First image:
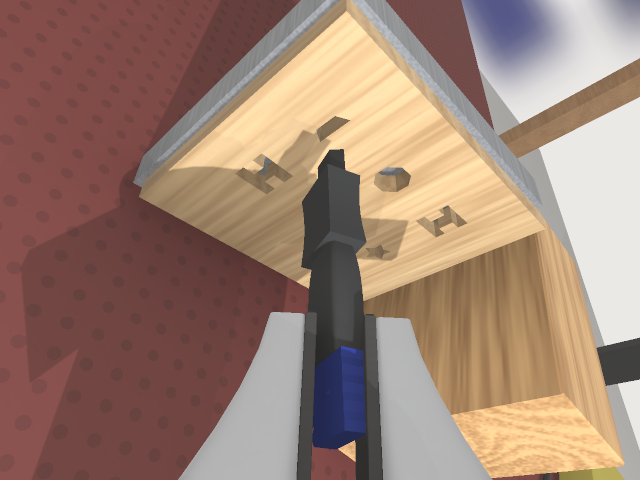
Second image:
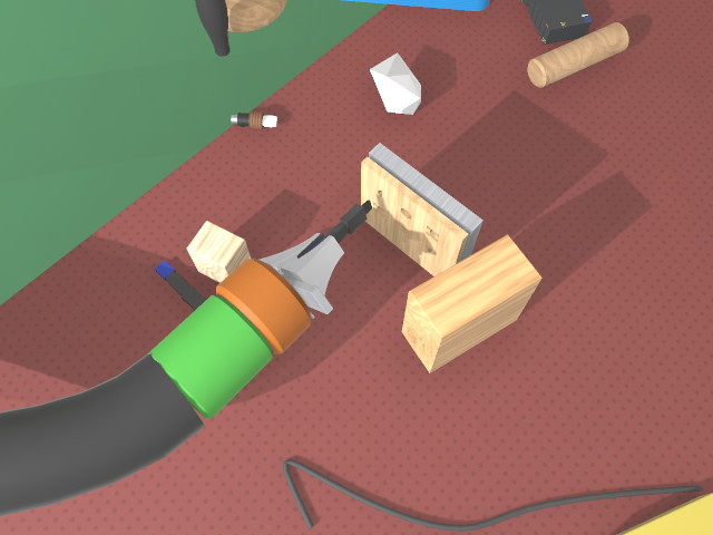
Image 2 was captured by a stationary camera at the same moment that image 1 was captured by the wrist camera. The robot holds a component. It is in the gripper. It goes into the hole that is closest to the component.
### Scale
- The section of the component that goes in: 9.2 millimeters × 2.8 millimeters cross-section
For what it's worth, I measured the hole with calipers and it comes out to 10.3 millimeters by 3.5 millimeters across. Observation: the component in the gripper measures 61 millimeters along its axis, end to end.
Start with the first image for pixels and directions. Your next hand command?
Swing the component's rear end 3° left, pivoting on its tip. Roll it 20° clockwise, as seen from its rear end. Then guide it straight in.
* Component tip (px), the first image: (328, 160)
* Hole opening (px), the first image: (330, 127)
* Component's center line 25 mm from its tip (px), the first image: (332, 247)
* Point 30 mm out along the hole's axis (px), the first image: (326, 223)
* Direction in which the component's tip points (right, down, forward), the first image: [-0.02, -0.79, 0.61]
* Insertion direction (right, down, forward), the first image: [0.04, -0.81, 0.58]
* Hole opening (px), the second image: (380, 193)
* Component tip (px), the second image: (369, 203)
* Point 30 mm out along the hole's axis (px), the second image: (352, 219)
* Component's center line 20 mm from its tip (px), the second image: (351, 220)
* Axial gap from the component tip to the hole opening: 11 mm
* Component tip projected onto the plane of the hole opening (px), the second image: (380, 193)
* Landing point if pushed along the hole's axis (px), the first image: (330, 127)
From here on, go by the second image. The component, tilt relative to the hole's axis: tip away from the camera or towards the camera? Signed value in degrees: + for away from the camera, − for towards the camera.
3
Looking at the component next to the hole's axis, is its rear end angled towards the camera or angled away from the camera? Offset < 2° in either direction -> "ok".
Towards
